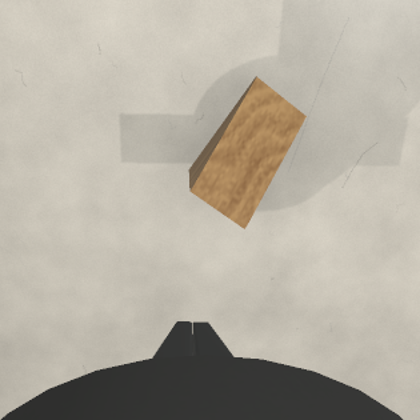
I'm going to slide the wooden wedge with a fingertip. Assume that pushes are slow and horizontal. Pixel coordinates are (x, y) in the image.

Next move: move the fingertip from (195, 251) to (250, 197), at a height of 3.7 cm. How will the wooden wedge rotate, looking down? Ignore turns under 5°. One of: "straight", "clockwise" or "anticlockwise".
anticlockwise
